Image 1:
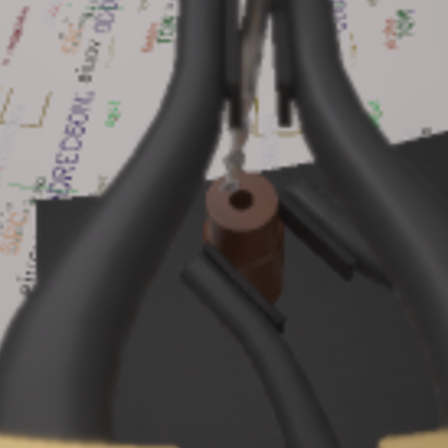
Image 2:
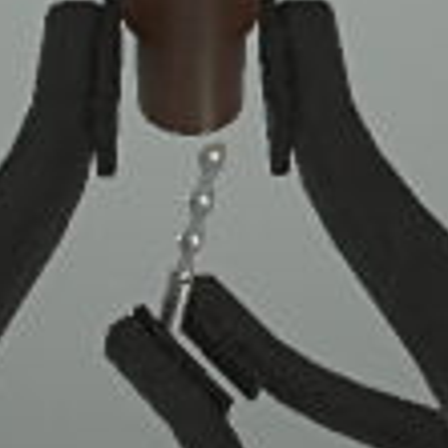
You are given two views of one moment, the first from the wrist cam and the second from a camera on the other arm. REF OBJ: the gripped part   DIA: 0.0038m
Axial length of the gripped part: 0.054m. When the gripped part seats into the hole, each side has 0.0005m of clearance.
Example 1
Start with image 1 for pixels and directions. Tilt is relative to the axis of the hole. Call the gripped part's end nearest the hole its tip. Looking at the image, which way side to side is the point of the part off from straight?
Left

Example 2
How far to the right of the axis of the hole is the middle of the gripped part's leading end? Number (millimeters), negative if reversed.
-2

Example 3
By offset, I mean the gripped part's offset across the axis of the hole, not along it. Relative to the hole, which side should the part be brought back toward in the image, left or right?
Right

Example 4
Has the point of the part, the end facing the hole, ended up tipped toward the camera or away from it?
Toward the camera

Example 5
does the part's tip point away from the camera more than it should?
no

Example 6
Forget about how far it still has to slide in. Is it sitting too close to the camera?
Yes

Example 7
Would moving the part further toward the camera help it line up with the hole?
No
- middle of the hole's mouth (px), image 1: (241, 200)
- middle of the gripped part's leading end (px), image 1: (229, 187)
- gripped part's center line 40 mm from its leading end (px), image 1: (252, 42)
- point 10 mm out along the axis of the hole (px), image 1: (240, 175)
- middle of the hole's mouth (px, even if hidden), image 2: (190, 98)
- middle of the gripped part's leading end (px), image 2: (213, 148)
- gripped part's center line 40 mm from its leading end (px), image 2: (173, 308)
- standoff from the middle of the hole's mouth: 9 mm
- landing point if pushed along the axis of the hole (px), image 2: (214, 100)
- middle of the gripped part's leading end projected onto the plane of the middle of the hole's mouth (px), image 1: (231, 210)
